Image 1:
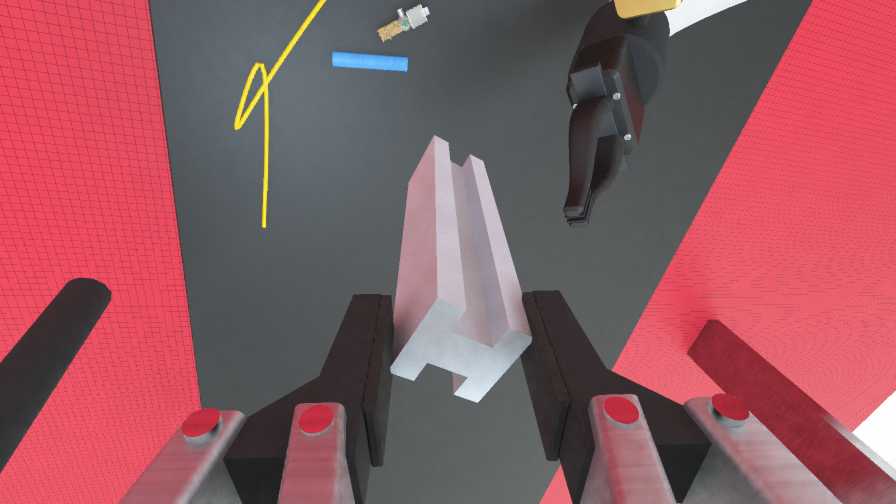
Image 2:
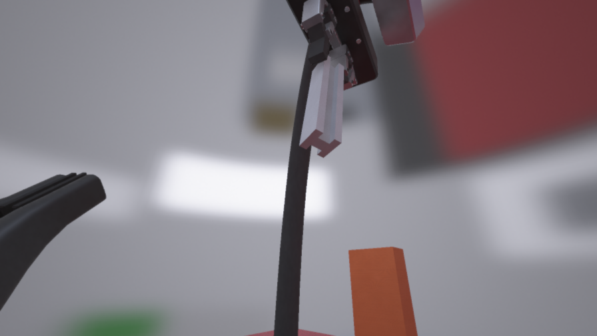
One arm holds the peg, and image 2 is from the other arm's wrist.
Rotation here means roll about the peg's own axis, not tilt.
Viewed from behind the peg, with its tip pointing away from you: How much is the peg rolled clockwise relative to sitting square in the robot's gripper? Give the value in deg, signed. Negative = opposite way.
29

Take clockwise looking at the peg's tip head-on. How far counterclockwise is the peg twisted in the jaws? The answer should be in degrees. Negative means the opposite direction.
29

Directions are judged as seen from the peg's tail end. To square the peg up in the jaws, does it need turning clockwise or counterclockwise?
Counterclockwise
